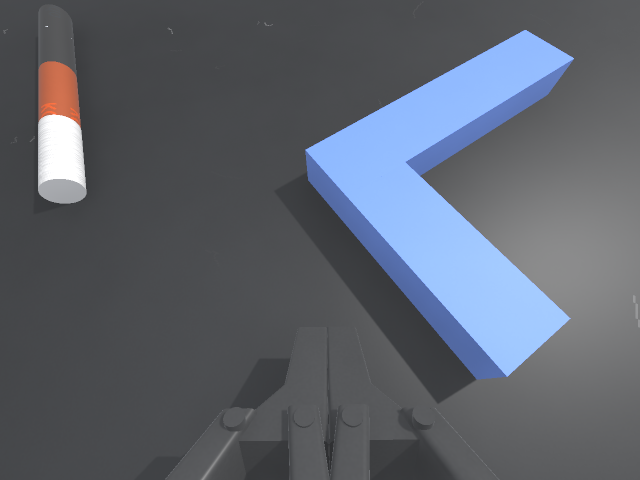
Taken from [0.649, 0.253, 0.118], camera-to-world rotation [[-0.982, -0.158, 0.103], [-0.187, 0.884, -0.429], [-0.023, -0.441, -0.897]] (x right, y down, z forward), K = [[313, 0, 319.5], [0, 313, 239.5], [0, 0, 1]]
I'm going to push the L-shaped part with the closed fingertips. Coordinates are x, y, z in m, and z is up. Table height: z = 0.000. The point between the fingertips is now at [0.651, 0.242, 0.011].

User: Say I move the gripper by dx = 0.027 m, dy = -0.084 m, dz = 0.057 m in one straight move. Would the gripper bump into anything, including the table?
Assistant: No.

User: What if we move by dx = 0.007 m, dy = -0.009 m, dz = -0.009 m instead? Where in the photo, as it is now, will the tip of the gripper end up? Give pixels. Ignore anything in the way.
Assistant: [312, 325]

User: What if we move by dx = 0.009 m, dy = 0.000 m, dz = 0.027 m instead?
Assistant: [291, 334]
